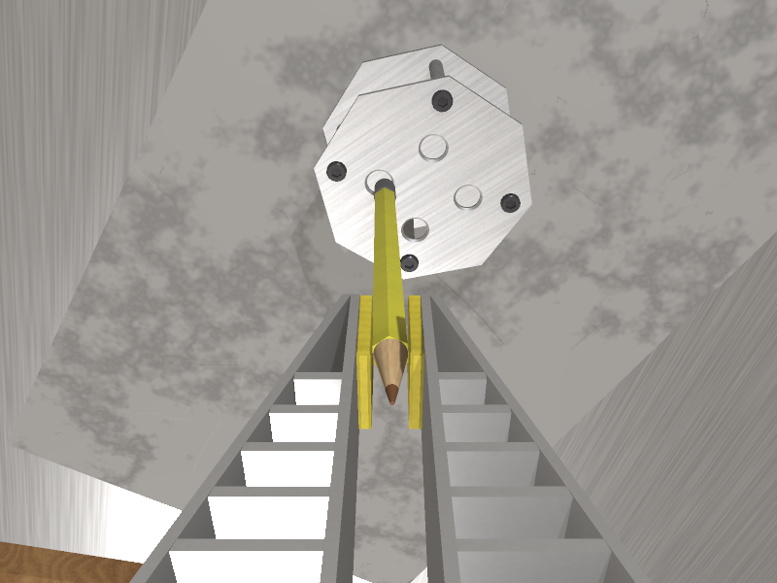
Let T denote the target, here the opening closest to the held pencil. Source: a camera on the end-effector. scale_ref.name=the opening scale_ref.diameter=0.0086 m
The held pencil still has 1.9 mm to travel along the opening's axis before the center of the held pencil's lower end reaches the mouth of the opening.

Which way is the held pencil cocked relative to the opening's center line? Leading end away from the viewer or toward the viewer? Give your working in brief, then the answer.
If it were straight, the held pencil would be seen about 25° from end-on
It's seen about 13° from end-on
Its rear end leans 25 - 13 = 12° toward the viewer, so its leading end points away from the viewer
Answer: Away

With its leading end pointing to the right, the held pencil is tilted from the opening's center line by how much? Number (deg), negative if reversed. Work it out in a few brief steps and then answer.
Leading end at [384, 188]
50 mm back along its center line: [386, 229]
If it were straight, that would be at [383, 262]
The difference has a component of 1.7 px to the right
At about 3.57 px/mm, that's 1.7 / 3.57 = 0.5 mm
Its rear end leans asin(0.5 / 50) = 1° that way, so its leading end points to the left
Answer: -1

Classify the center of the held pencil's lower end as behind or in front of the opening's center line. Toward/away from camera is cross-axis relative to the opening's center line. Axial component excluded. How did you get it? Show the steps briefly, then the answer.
Leading end at [384, 188], opening at [379, 183]
Gap along the axis ≈ 1.9 mm
Pushed straight in, it lands at [384, 185]
Its miss has a component of 2.2 px away from the viewer
Scale that way ≈ 2.67 px/mm
Offset = 2.2 / 2.67 = 0.8 mm
Answer: Behind
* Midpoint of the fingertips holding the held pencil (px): [390, 331]
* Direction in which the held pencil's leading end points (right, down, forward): [-0.02, -0.37, 0.93]
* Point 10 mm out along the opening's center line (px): [378, 195]
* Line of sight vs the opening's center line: 24°
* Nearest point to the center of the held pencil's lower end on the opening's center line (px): [379, 185]
